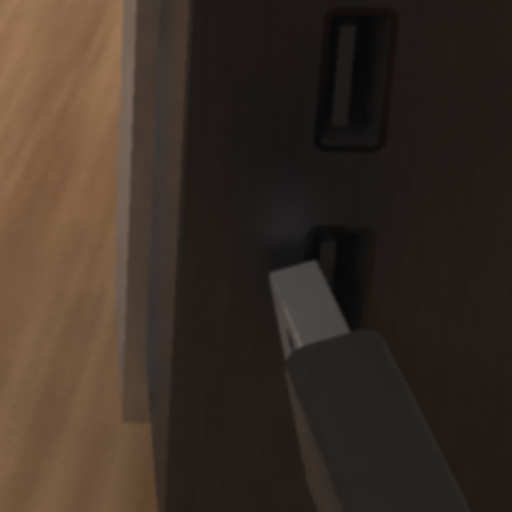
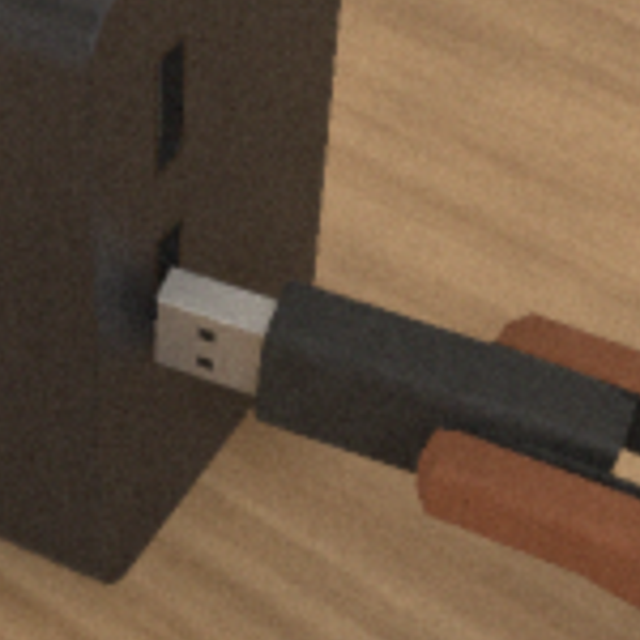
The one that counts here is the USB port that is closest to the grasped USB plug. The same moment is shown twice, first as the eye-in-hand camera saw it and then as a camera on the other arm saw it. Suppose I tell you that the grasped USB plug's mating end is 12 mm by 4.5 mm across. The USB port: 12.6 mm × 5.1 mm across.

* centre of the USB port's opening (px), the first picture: (336, 291)

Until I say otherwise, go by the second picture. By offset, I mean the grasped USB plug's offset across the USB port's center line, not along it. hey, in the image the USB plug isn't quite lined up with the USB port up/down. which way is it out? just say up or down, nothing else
down

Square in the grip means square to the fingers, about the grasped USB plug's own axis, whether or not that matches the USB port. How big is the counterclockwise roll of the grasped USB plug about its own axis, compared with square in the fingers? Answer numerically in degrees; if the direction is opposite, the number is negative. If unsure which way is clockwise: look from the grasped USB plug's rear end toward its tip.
13
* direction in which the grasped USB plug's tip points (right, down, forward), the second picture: [-0.93, -0.33, 0.13]

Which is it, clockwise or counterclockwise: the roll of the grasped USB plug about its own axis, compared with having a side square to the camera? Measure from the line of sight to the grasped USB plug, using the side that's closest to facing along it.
clockwise
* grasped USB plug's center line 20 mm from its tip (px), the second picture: (343, 375)

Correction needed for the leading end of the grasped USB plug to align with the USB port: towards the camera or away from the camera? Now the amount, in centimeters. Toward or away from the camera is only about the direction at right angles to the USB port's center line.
0.11 cm away

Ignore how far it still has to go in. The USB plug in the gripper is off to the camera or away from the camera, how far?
To the camera, 1.1 mm.
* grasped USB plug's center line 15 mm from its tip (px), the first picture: (354, 436)

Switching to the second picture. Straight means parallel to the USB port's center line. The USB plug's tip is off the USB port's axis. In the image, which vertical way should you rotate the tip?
Up

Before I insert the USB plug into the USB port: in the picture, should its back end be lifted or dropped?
Dropped
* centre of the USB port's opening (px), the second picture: (167, 280)
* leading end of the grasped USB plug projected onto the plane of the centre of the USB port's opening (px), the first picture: (299, 307)
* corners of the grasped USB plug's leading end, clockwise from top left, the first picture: (267, 271), (315, 258), (333, 356), (286, 369)

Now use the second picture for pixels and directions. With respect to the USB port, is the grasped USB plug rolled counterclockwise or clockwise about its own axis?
counterclockwise

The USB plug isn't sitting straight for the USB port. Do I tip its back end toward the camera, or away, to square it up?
Toward

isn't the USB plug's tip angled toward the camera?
yes
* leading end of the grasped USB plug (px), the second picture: (162, 315)
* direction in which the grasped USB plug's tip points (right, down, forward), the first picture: [-0.15, -0.44, 0.89]
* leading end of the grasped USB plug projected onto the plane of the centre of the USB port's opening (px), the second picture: (152, 311)
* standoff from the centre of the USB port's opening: 0.12 cm
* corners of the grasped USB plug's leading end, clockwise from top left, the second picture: (170, 264), (168, 329), (153, 363), (154, 299)
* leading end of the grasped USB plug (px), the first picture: (301, 314)
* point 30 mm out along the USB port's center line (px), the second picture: (430, 378)
